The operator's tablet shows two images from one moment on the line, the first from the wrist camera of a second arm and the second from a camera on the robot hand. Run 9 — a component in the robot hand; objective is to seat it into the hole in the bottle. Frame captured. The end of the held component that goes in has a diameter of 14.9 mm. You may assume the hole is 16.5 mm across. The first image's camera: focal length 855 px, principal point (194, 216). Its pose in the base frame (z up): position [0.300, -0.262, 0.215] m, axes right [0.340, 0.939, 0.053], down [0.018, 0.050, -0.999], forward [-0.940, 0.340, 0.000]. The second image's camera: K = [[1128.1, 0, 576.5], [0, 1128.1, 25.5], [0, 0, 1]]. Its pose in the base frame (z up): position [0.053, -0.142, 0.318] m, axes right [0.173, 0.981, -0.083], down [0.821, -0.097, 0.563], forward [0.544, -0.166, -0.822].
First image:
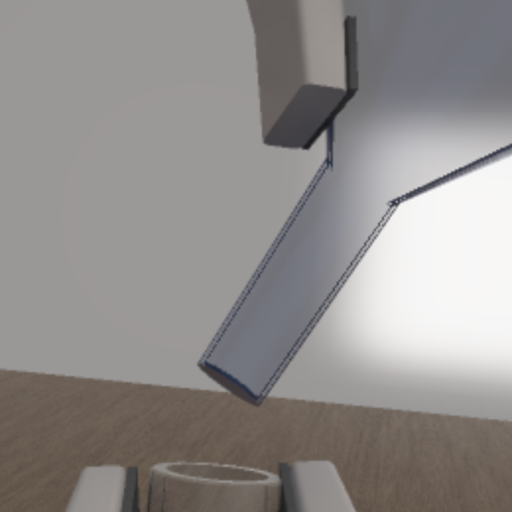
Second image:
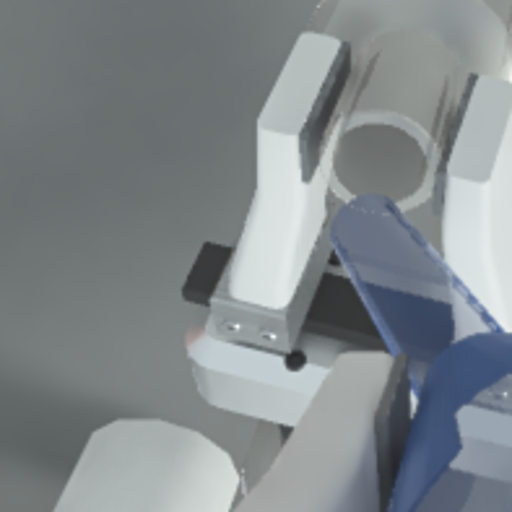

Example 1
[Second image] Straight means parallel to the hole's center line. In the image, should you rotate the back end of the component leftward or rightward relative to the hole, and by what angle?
Leftward, 28°
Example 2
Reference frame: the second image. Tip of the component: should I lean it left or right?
Right.
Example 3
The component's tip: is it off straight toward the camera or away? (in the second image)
Away, by 14°.
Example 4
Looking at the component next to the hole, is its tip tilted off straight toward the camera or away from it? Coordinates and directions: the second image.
Its tip is tilted off away from the camera.
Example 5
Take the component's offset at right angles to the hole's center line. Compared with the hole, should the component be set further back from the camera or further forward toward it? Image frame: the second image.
Further forward
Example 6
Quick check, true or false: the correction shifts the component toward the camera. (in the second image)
True
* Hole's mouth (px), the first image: (217, 472)
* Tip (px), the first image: (228, 385)
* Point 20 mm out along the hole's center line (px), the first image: (227, 346)
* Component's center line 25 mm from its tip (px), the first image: (310, 259)
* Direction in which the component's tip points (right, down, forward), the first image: [-0.56, 0.78, -0.27]
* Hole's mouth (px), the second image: (379, 164)
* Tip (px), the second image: (365, 226)
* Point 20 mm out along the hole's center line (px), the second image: (356, 234)
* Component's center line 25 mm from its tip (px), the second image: (423, 309)
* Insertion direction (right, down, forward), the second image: [0.02, -0.44, 0.90]
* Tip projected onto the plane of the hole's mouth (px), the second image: (380, 178)
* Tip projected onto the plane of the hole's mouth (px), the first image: (220, 475)
